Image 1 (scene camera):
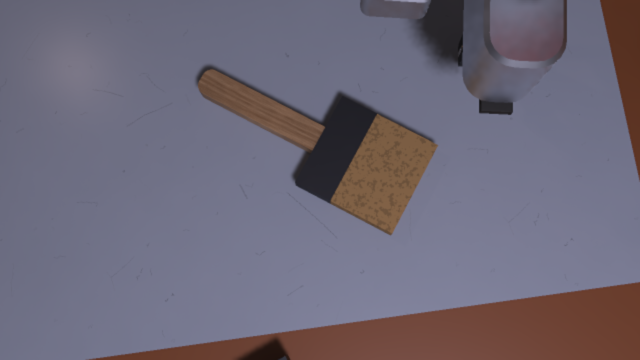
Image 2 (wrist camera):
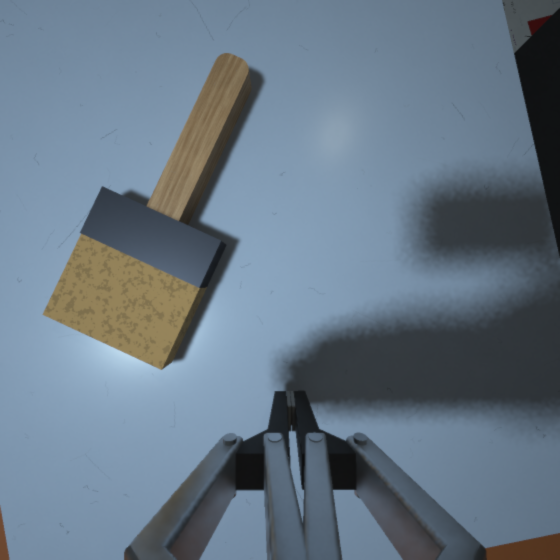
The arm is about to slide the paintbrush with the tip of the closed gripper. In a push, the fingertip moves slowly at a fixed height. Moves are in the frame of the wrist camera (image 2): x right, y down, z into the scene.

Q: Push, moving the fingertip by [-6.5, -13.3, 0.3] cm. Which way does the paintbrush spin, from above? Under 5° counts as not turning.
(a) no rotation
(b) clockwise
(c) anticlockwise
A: c

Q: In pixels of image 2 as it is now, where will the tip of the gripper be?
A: [164, 145]

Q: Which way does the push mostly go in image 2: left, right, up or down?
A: up

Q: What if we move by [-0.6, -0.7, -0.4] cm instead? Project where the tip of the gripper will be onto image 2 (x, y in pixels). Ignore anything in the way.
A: [278, 392]
